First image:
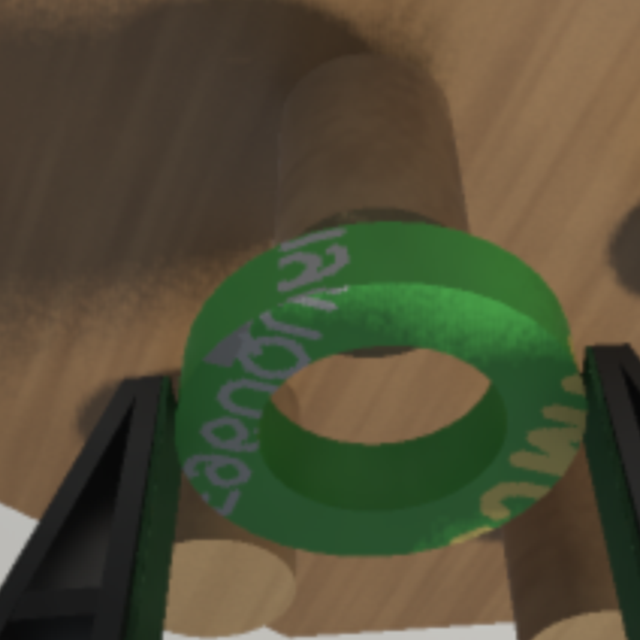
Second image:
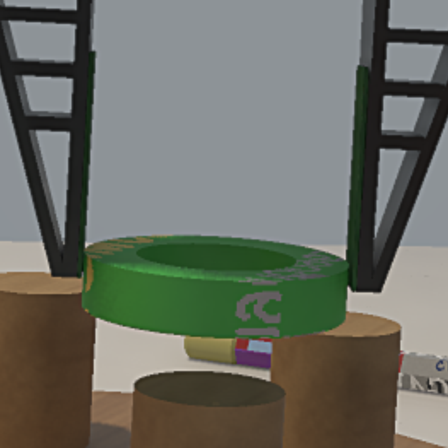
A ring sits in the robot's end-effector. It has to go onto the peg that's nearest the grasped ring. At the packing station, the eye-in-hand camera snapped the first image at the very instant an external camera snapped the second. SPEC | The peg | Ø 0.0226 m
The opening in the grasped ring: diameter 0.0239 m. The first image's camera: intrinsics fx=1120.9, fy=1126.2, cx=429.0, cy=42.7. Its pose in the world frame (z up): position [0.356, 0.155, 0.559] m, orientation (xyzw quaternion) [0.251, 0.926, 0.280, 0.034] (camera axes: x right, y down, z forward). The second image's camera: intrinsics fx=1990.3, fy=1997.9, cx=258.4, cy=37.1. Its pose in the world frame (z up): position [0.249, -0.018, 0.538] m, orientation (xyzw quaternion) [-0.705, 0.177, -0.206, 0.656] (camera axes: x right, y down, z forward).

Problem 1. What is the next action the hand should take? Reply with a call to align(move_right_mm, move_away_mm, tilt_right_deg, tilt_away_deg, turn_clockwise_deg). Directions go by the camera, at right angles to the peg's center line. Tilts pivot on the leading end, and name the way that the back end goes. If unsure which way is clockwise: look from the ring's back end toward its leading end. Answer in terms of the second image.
align(0.1, 0.3, 0, 0, 0)
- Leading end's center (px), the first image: (379, 366)
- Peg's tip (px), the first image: (374, 286)
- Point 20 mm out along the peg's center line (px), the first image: (382, 438)
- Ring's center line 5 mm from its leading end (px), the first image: (382, 406)
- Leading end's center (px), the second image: (213, 311)
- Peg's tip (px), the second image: (209, 388)
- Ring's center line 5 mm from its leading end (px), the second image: (215, 277)
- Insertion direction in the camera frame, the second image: [-0.06, 1.00, 0.06]
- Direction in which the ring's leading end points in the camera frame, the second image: [-0.06, 1.00, 0.05]
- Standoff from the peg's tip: 11.6 mm
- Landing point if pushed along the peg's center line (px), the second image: (209, 388)
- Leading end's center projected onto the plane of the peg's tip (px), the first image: (375, 284)
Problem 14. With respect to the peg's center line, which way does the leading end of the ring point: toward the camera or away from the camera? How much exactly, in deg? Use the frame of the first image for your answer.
0°
